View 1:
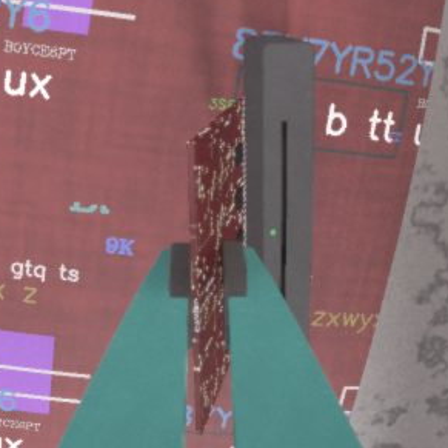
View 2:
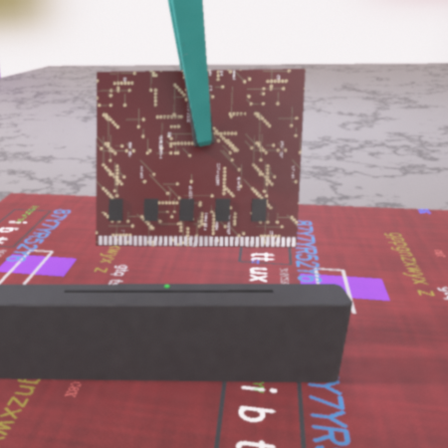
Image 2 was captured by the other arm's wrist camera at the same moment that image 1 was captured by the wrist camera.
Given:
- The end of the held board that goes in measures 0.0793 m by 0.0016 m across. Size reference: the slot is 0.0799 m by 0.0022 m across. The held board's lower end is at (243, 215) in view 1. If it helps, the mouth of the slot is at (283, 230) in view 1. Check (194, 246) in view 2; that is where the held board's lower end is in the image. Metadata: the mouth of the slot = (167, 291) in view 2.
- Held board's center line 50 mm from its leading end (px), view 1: (210, 275)
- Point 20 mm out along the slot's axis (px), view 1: (298, 251)
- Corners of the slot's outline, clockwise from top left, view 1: (281, 124), (287, 124), (284, 325), (278, 326)
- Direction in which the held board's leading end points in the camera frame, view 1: [0.23, -0.16, 0.96]
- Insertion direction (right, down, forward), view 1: [-0.13, -0.17, 0.98]
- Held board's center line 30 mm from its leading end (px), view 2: (196, 169)
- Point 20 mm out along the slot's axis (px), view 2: (168, 242)
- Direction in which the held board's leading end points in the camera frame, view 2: [-0.01, 0.99, 0.13]
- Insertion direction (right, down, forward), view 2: [0.04, 0.88, 0.47]
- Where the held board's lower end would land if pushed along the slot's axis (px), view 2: (193, 273)
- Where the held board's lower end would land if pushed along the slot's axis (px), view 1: (236, 205)

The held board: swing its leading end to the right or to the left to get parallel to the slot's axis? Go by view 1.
Left

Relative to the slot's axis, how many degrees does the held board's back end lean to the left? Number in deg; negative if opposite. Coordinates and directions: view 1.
+21

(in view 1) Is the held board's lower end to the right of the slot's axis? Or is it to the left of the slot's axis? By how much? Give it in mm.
Left, 17 mm

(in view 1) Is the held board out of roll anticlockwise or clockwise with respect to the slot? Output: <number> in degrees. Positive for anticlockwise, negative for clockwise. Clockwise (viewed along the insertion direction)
0

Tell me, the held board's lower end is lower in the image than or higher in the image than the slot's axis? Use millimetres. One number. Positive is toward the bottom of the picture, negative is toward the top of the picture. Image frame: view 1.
-11
